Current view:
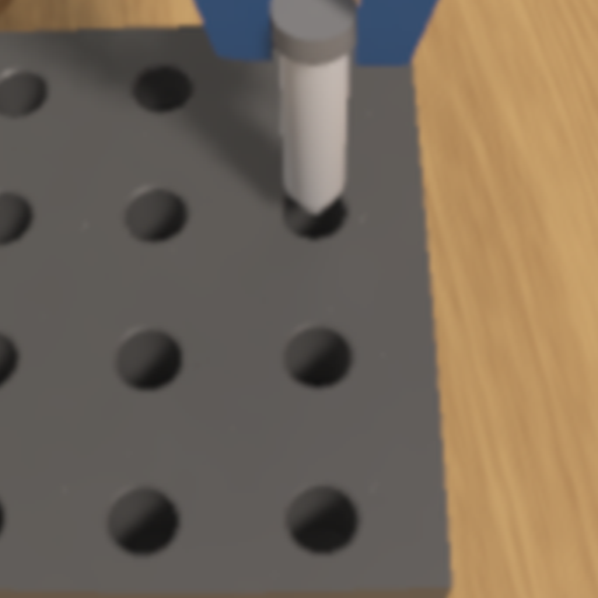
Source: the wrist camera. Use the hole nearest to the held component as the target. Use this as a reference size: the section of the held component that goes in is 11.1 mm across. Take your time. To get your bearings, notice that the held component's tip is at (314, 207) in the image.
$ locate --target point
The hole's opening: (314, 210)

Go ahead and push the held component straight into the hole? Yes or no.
Yes. It's lined up and straight, so guide it straight in.
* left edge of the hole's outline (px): (282, 210)
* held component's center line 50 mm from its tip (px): (314, 40)
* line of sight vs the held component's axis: 31.8°
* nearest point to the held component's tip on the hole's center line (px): (314, 207)
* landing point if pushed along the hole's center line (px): (314, 210)
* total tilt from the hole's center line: 0.2°
